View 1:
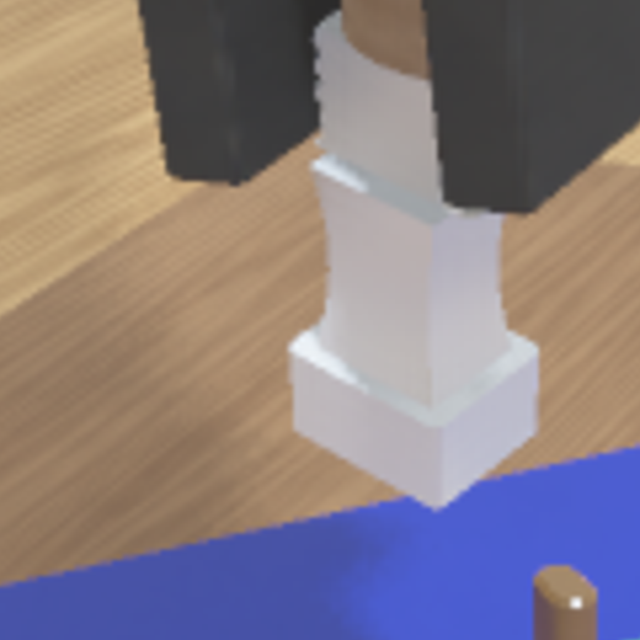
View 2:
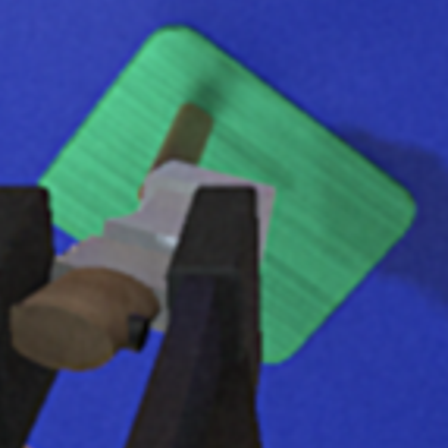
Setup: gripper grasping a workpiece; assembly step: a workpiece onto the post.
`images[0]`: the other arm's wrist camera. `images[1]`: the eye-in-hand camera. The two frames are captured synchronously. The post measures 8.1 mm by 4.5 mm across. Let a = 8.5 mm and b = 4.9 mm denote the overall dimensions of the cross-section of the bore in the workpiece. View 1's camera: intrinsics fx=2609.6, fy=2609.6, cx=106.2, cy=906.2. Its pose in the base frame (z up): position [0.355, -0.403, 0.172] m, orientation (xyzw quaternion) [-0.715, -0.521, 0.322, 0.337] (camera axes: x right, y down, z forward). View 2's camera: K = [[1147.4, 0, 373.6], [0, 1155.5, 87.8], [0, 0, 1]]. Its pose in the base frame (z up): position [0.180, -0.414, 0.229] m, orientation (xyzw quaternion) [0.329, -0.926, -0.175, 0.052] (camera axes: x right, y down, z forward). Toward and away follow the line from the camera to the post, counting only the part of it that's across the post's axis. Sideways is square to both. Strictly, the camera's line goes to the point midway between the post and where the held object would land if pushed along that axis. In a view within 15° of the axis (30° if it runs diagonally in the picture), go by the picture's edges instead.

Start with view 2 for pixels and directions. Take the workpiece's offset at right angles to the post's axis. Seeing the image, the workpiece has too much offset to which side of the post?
The right
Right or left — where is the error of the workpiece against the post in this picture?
Right
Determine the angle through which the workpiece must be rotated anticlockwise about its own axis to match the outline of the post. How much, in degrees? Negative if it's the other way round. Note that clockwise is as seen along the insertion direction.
-28
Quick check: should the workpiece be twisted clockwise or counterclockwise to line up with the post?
clockwise
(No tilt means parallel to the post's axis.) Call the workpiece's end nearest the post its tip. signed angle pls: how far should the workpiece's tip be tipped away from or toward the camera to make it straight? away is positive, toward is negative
-8°
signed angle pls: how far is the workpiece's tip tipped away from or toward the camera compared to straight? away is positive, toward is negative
+8°
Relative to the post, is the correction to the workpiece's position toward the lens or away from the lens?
Away from the lens
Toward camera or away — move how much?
9.6 mm away from the camera.
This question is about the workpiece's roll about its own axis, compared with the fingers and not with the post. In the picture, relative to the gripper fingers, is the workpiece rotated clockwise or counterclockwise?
It's rotated clockwise.
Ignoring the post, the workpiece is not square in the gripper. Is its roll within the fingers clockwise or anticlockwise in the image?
Clockwise
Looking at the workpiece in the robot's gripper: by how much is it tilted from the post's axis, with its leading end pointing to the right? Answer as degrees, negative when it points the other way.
14
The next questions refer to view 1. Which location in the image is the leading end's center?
x=413, y=431
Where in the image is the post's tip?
x=565, y=581
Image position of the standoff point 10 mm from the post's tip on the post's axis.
x=564, y=482
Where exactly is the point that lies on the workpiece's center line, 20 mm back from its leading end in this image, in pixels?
x=413, y=245
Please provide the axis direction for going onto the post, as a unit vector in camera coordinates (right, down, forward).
[0.11, 0.82, 0.57]
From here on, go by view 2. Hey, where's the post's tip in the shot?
x=159, y=203
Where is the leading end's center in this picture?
x=214, y=215
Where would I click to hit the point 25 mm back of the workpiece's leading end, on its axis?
x=153, y=263
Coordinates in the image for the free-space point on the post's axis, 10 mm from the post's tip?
x=147, y=231
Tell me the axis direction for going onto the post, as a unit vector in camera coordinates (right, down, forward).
[0.02, -0.36, 0.93]
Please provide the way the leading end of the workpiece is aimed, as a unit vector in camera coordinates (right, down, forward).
[0.19, -0.14, 0.97]
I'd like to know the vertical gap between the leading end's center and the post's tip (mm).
15.2 mm
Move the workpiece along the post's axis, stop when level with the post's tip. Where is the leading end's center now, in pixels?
x=228, y=173
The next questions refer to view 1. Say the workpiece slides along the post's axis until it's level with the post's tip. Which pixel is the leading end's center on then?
x=420, y=582
